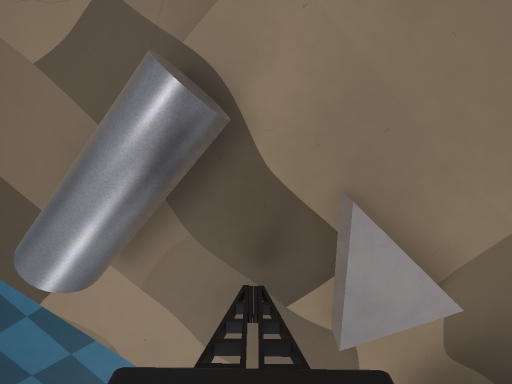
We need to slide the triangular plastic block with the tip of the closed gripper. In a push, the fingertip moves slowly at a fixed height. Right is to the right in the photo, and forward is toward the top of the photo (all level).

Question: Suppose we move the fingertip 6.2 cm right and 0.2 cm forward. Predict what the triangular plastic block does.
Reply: It slides along with almost no turn.
